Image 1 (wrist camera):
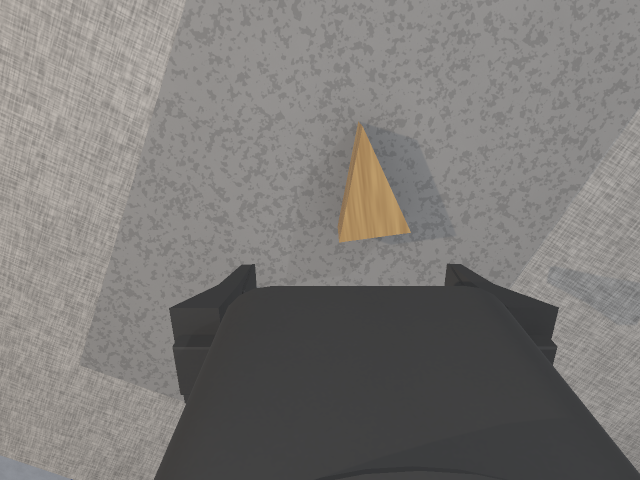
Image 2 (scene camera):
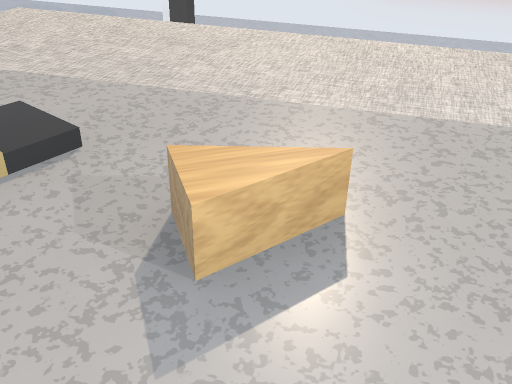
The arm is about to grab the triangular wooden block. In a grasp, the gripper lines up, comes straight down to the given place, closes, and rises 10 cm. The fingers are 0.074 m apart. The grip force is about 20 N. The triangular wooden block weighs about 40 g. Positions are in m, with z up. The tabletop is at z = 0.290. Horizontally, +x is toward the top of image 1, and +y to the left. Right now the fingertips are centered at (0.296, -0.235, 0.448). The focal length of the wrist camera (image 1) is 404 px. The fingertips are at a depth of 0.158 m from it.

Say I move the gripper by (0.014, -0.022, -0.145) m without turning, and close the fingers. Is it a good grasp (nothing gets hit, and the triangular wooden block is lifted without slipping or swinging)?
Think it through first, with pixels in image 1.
Open fingertips: (317, 167) and (421, 166)
Their height above the table: 0.012 m
Way in: clear.
The fingers overlap it by 0.022 m from their tips.
Width at the pads: 0.024 m
Once gripped, the pads press on it about 20° from head-on.
Weight: about 40 g
Center of mass: (368, 196), 0.020 m horizontally from the middle of where it's gripped
The pads can hold that.
Answer: Yes

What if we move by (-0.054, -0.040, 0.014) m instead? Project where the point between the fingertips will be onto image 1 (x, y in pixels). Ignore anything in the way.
(447, 412)

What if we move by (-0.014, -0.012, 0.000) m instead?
(380, 309)

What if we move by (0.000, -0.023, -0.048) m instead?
(390, 234)

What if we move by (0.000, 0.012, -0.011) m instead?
(320, 265)

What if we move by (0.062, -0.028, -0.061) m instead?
(404, 101)

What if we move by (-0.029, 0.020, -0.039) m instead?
(305, 293)

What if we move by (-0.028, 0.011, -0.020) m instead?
(322, 312)

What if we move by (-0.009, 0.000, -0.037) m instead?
(345, 259)
